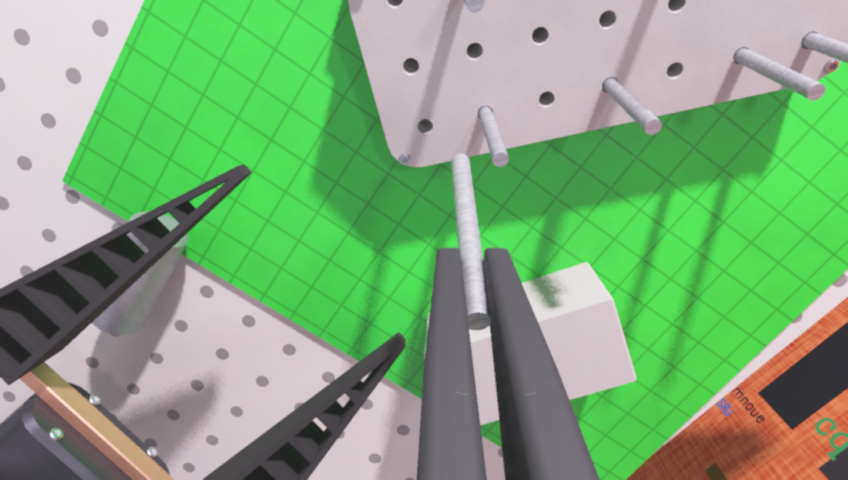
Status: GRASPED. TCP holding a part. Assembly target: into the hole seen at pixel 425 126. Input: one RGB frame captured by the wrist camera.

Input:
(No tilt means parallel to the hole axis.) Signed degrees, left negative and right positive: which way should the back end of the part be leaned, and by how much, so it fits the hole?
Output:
+2°
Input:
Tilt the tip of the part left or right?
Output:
Left
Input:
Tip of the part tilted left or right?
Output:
Right
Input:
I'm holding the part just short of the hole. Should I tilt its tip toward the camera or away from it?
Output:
Away from the camera.
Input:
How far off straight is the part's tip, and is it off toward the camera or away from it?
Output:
5°, toward the camera
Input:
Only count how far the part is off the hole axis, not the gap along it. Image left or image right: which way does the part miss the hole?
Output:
Image right
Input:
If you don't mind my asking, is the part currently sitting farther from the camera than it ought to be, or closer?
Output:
closer
